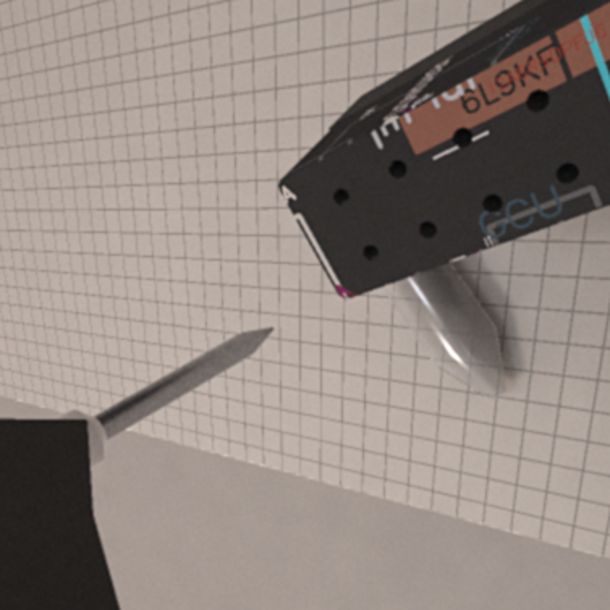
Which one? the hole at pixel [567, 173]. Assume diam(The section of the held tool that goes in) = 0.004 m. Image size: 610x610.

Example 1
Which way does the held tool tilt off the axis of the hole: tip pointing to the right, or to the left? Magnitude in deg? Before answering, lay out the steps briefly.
Tip at (272, 328)
30 mm back along its center line: (129, 411)
If it were straight, that would be at (174, 444)
The difference has a component of 54.7 px to the left
At about 6.41 px/mm, that's 54.7 / 6.41 = 8.5 mm
Its rear end leans asin(8.5 / 30) = 16° that way, so its tip points to the right
Final answer: 16 degrees right
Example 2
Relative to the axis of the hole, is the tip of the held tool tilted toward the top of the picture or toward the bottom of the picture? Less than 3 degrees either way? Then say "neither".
neither
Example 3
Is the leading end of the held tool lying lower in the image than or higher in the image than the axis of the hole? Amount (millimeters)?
5.8 mm higher
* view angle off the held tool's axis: 51 degrees
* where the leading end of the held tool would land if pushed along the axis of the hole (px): (458, 110)
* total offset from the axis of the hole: 26.2 mm
